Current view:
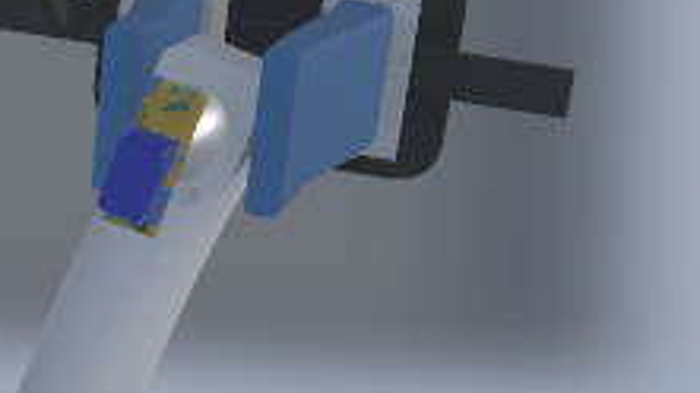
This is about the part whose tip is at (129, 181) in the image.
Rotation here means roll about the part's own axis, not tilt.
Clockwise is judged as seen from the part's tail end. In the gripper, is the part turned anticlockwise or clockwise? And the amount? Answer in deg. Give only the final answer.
14° anticlockwise
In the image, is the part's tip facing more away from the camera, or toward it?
toward
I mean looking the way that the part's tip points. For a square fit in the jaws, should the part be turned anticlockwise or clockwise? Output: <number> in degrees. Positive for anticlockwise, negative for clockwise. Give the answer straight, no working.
-14
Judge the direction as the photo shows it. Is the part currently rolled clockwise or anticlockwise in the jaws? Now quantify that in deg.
14° clockwise
